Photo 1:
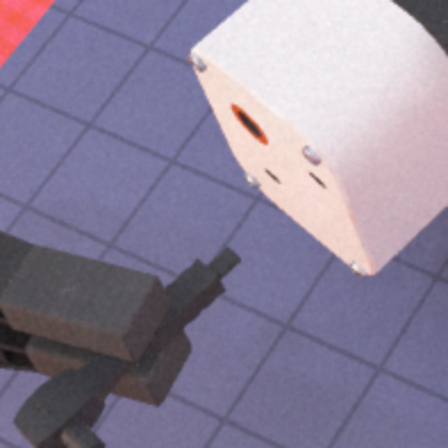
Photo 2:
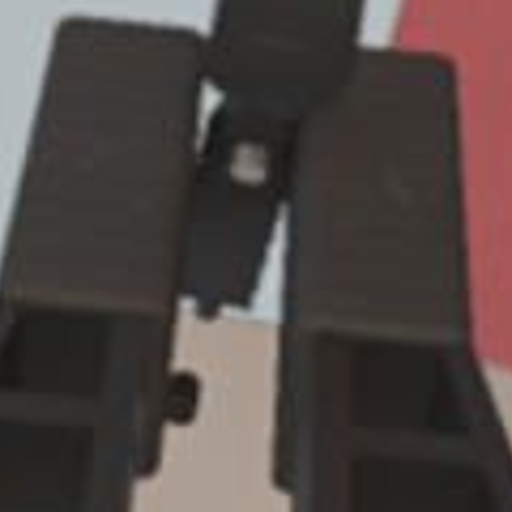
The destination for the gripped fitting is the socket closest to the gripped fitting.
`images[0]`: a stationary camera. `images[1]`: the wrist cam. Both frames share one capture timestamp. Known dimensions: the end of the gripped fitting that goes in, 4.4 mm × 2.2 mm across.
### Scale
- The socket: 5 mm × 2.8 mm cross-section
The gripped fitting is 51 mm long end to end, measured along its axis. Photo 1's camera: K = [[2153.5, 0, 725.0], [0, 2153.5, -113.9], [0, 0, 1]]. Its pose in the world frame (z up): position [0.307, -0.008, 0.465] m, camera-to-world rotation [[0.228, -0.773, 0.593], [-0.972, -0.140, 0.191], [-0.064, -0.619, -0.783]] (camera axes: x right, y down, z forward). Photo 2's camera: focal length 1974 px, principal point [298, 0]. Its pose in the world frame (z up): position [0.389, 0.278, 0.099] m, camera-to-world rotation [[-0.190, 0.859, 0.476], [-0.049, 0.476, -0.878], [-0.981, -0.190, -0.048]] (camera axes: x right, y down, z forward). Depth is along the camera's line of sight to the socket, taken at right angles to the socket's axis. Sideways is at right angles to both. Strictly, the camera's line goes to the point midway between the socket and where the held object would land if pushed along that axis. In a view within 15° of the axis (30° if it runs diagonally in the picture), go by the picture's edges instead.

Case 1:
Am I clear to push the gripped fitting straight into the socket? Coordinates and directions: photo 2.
Yes. It's lined up and straight, so push it straight in.

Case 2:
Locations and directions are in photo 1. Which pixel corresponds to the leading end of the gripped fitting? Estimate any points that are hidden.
[234, 253]

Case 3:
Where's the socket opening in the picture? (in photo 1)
[317, 179]

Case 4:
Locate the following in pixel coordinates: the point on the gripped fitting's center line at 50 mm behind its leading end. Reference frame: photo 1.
[32, 438]

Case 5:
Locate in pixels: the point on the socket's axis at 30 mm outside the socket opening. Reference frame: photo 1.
[203, 283]

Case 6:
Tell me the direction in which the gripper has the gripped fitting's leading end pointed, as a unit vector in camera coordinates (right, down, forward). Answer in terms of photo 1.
[0.66, -0.62, 0.43]

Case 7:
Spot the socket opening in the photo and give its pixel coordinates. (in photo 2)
[182, 398]

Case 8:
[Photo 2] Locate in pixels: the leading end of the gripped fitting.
[209, 296]

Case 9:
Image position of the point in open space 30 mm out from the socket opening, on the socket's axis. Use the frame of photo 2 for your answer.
[221, 246]

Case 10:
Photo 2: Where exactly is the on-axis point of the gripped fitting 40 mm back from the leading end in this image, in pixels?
[282, 21]

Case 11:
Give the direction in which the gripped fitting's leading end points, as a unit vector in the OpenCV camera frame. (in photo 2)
[-0.15, 0.53, 0.83]

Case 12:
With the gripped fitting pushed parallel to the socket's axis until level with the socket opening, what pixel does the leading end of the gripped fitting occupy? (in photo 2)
[182, 401]

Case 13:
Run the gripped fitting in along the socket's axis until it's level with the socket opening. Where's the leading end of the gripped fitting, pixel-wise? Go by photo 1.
[316, 179]

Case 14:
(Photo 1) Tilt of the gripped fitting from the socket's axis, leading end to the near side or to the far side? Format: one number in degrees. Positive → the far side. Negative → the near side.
0
